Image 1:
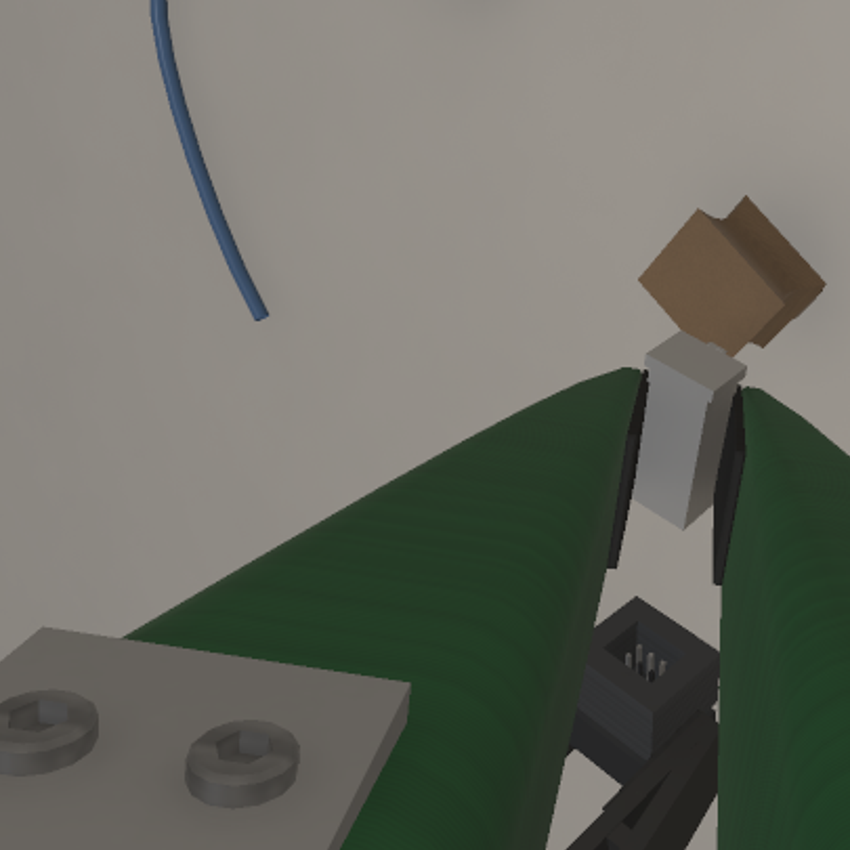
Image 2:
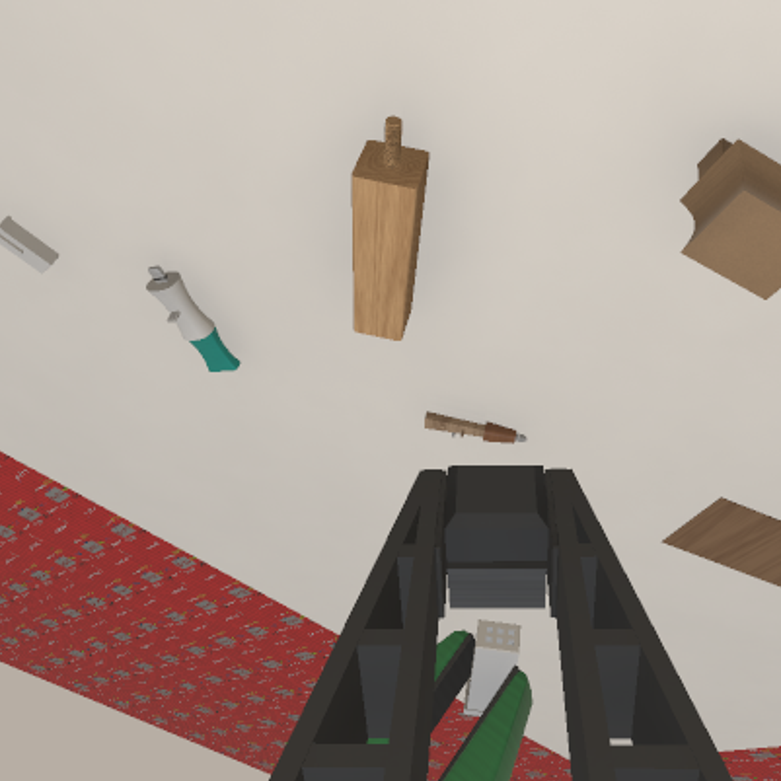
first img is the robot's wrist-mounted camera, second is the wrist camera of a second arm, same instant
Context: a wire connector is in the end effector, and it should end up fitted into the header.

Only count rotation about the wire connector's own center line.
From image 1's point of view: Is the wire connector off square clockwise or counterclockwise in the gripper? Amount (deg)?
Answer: 31.5 degrees clockwise
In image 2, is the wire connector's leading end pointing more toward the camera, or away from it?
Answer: toward
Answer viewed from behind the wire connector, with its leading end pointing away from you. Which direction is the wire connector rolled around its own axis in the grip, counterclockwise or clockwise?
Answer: clockwise
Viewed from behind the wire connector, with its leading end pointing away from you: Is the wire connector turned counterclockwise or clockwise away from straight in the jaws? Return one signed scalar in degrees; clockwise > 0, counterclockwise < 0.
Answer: 31.5
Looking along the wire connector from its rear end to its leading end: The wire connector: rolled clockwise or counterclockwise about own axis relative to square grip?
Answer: clockwise
